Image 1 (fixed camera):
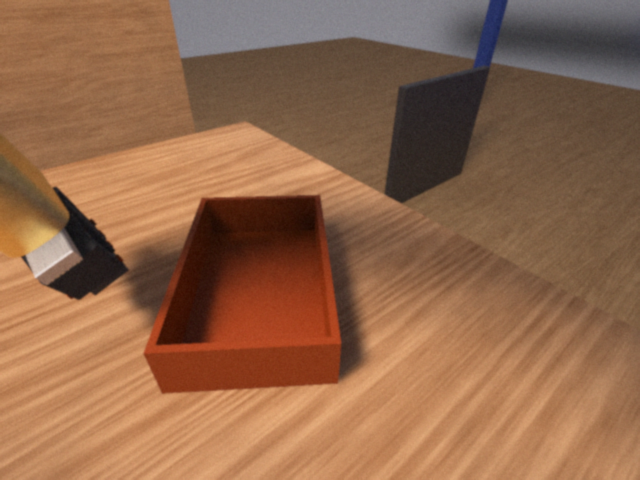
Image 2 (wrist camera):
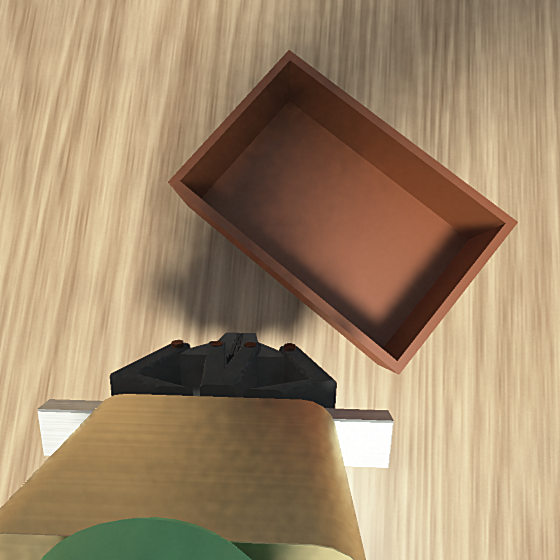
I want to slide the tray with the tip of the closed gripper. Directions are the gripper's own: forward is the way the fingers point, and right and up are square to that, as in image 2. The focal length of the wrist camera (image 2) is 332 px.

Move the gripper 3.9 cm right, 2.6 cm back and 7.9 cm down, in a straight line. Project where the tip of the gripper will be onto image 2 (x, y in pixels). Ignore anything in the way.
[324, 559]

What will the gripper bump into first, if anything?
Nothing

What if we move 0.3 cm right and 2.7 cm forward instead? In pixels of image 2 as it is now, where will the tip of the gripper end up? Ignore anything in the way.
[253, 333]

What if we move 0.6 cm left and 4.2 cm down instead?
[228, 436]
